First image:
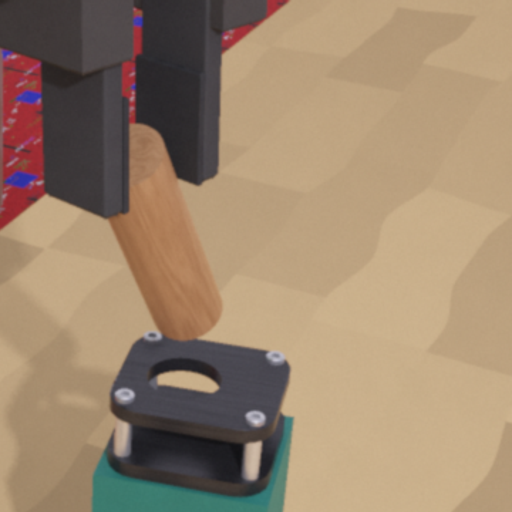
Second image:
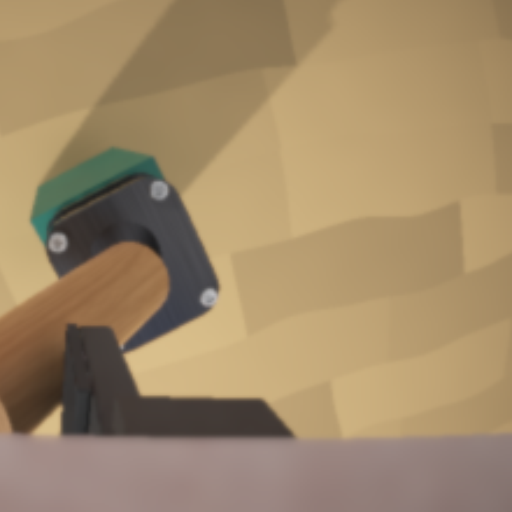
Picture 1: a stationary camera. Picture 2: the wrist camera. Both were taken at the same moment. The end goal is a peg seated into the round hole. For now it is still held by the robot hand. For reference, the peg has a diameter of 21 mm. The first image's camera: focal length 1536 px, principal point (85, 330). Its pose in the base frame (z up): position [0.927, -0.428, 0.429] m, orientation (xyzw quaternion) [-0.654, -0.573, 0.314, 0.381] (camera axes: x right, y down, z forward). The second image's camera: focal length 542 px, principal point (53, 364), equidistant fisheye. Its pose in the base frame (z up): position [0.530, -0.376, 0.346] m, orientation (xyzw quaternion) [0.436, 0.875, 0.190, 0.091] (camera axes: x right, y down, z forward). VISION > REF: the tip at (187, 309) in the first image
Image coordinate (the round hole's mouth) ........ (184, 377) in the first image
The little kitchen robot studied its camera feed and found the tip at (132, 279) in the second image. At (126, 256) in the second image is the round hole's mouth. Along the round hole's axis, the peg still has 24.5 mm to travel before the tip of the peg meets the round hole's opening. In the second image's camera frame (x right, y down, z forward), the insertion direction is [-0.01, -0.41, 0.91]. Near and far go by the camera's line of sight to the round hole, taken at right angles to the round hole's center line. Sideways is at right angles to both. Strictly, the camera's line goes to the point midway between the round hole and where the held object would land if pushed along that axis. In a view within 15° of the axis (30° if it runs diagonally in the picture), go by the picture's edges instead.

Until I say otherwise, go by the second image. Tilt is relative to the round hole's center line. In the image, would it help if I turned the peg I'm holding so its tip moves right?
No
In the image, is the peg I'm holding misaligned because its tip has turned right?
Yes
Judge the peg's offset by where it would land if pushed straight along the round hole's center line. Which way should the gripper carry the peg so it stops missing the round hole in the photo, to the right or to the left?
It should carry it to the right.
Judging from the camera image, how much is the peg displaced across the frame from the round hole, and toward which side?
1.6 mm toward the left
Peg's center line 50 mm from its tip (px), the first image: (146, 209)
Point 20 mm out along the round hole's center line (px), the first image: (188, 320)
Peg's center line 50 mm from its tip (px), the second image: (34, 357)
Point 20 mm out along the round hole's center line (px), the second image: (135, 272)
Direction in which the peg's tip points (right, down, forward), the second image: [0.50, -0.43, 0.75]
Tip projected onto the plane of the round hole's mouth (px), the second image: (121, 258)
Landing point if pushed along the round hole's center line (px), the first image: (182, 380)
